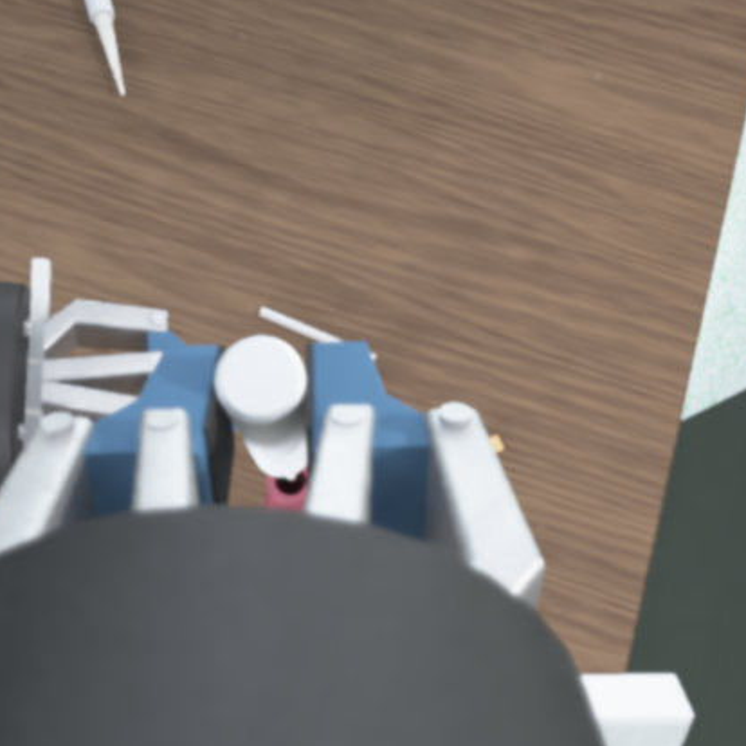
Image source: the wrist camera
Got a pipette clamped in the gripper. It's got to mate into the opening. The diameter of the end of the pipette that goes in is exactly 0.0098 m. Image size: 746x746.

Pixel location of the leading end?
x=291, y=476
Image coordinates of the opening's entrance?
x=290, y=479
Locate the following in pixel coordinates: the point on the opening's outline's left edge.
x=274, y=479
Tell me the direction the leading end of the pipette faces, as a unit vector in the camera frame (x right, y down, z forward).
[0.03, 0.19, 0.98]
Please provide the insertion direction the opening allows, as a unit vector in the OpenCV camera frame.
[-0.02, 0.24, 0.97]
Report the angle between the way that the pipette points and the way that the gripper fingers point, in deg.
46 degrees
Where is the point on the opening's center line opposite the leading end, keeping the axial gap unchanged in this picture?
x=290, y=468
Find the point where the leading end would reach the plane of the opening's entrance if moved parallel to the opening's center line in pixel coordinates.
x=290, y=487
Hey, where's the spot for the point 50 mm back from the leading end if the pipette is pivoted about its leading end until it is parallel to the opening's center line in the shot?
x=293, y=439
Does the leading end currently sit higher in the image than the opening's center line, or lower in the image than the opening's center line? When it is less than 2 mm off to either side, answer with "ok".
lower
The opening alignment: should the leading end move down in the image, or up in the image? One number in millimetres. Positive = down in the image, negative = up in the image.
-2.6
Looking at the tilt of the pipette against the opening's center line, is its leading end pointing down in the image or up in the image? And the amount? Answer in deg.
up, 3 degrees
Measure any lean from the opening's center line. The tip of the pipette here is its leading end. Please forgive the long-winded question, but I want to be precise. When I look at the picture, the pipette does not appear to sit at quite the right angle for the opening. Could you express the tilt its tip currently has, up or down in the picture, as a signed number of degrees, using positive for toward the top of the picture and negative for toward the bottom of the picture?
+3°
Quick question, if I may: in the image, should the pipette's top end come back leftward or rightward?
It should come back 3° rightward.
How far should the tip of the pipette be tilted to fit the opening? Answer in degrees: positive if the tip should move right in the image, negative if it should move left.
-3°
